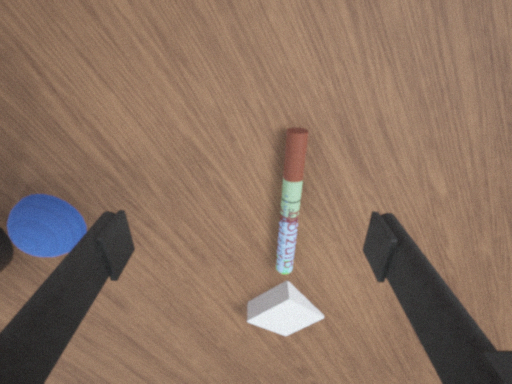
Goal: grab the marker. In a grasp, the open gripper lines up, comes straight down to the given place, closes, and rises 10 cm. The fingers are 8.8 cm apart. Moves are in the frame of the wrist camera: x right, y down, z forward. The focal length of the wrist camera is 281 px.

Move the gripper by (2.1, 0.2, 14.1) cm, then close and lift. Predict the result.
It's held firmly, and lifts cleanly.
